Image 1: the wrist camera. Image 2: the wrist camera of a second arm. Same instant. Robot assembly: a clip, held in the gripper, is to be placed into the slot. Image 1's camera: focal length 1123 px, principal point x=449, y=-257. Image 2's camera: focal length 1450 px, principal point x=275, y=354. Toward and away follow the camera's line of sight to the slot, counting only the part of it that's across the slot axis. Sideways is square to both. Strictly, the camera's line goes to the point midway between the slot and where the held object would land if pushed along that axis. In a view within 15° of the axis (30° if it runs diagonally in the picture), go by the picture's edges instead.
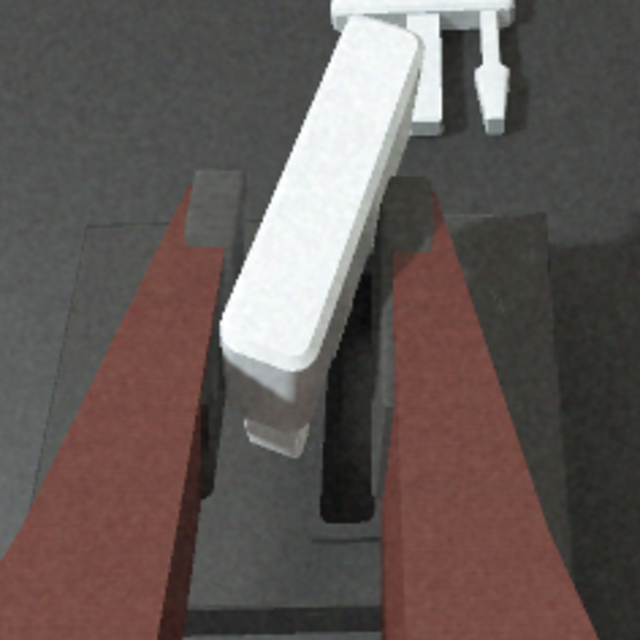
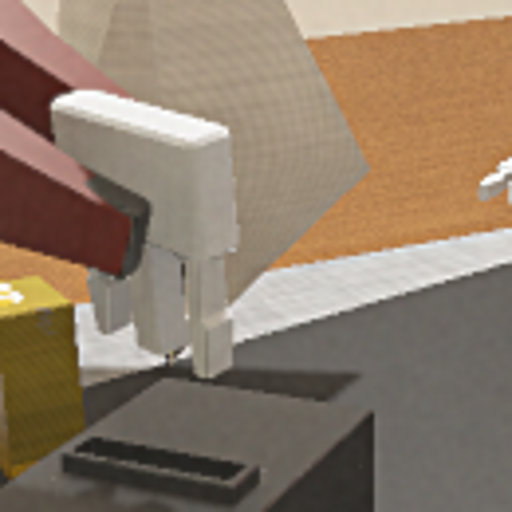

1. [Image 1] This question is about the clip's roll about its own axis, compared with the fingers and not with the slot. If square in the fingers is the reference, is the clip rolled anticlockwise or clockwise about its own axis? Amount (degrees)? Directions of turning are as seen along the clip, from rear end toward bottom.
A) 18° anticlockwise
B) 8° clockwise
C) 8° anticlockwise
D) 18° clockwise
D
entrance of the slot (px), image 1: x=352, y=378
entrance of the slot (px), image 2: x=158, y=457
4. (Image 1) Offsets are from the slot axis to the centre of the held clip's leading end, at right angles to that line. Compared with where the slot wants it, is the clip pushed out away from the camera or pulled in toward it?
Pushed out
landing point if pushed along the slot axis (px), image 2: x=171, y=453
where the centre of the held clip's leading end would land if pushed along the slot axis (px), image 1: x=333, y=370
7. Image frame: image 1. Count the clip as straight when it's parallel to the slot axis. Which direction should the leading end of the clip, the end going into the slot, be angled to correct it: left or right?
right
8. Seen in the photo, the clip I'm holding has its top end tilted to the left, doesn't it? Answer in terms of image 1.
No
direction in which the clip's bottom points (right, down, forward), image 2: [0.07, 0.88, 0.48]
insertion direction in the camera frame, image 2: [0.04, 0.93, 0.35]
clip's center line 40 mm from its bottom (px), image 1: x=331, y=190
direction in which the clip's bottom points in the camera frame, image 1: [-0.11, 0.71, 0.69]
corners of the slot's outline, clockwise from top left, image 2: x=70, y=451, x=91, y=436, x=249, y=464, x=229, y=481
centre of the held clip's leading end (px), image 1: x=319, y=323
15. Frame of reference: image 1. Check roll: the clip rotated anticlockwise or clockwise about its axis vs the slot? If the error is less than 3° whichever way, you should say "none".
clockwise
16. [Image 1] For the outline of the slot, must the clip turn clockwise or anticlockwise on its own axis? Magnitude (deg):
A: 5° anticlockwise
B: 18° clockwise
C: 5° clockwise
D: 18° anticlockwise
D
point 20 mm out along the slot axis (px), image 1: x=340, y=336
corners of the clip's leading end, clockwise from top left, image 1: x=336, y=206, x=381, y=221, x=299, y=460, x=247, y=440
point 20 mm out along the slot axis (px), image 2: x=150, y=358
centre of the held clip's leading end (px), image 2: x=163, y=347
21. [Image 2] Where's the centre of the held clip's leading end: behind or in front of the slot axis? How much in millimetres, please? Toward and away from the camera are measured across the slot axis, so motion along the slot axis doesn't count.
behind, 1.7 mm
